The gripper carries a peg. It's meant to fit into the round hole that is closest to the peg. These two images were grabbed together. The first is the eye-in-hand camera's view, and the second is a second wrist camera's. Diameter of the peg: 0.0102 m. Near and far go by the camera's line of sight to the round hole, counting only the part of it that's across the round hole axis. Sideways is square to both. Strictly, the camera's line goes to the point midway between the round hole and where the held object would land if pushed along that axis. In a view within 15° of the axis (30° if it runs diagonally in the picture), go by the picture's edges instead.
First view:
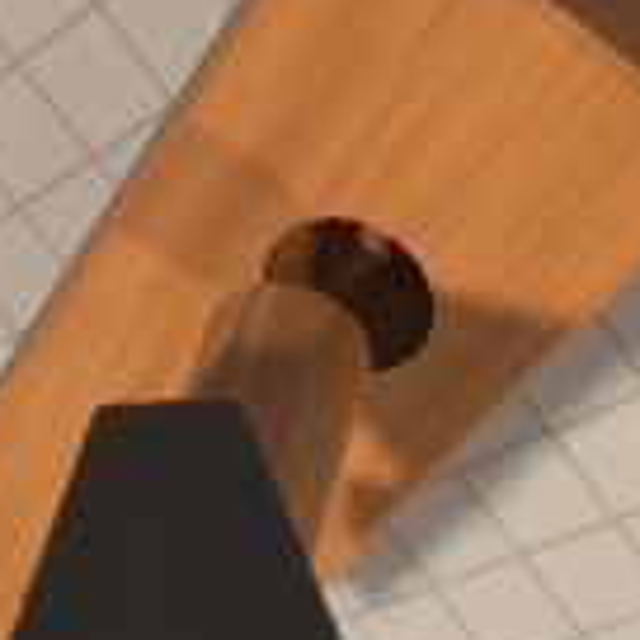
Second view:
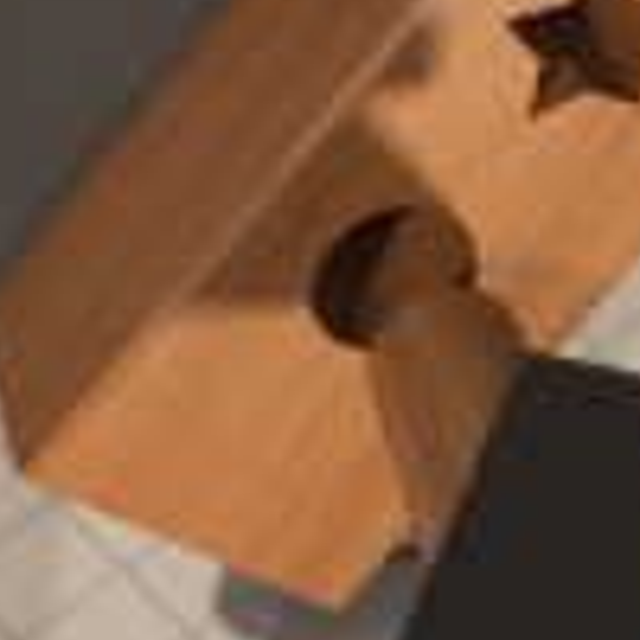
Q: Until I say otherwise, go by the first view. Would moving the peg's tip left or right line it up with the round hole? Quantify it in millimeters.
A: 1.4 mm right

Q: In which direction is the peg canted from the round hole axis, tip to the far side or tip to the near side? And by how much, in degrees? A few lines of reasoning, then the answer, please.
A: Tip at (287, 350)
10 mm back along its center line: (249, 463)
If it were straight, that would be at (225, 446)
The difference has a component of 3.0 px to the far side
At about 12.75 px/mm, that's 3.0 / 12.75 = 0.2 mm
Its back end leans asin(0.2 / 10) = 1° that way, so its tip points to the near side
Answer: 1° to the near side

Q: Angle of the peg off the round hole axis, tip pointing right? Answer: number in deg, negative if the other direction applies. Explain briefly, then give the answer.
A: Tip at (287, 350)
10 mm back along its center line: (249, 463)
If it were straight, that would be at (225, 446)
The difference has a component of 29.4 px right
At about 17.62 px/mm, that's 29.4 / 17.62 = 1.7 mm
Its back end leans asin(1.7 / 10) = 10° that way, so its tip points left
Answer: -10
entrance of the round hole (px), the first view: (347, 296)
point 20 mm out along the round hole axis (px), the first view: (228, 486)
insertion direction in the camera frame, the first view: [0.40, -0.62, 0.68]
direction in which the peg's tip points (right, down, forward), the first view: [0.26, -0.71, 0.65]
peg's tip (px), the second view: (447, 359)
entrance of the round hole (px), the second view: (395, 279)
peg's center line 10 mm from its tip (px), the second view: (480, 450)
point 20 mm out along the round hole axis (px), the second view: (497, 479)
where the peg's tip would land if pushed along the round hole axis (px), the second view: (410, 287)
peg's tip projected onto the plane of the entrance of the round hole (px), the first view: (330, 283)
